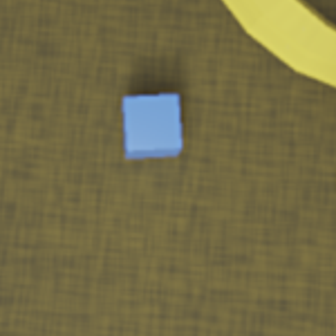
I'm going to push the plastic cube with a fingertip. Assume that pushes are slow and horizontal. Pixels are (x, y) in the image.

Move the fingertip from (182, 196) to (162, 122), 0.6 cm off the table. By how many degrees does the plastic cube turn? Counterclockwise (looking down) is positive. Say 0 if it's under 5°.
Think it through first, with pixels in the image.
In the image, it goes mostly up.
The center of mass is at (151, 127).
The push's line passes right of the center of mass.
Pushing up, right of the center of mass, turns it counterclockwise.
Answer: 42
